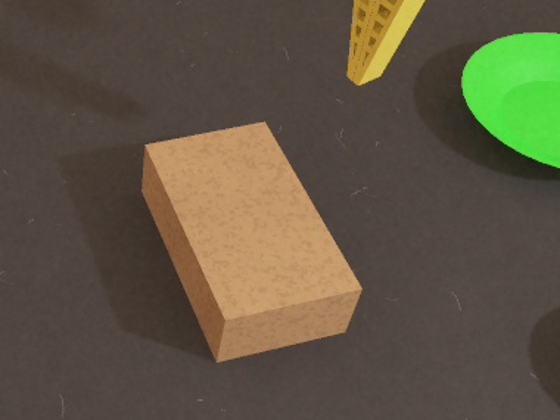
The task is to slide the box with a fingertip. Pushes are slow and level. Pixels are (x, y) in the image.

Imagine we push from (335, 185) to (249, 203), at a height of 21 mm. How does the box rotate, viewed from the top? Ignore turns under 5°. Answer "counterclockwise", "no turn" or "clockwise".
counterclockwise
